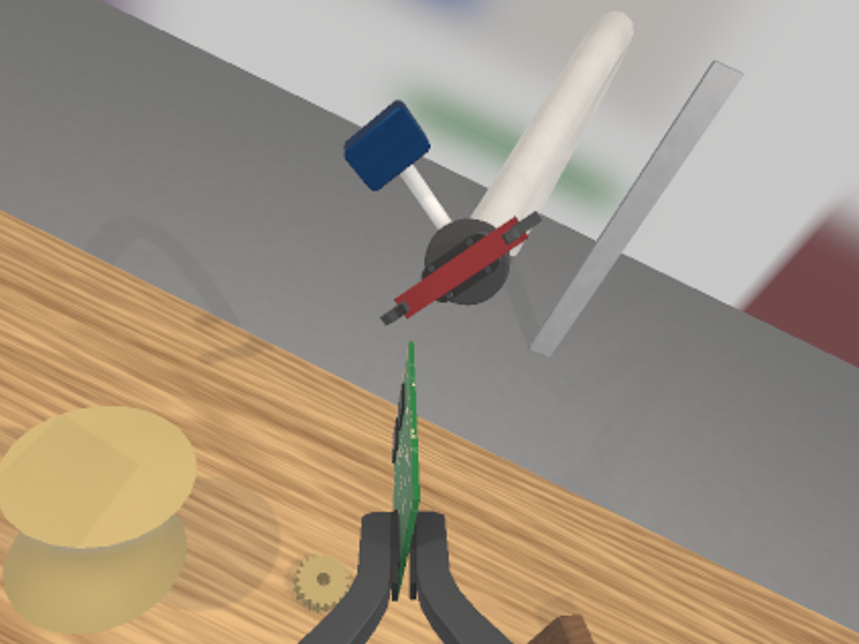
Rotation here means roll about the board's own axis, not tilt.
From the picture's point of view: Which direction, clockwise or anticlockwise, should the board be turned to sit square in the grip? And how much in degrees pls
8.1° anticlockwise

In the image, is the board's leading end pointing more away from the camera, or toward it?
Away
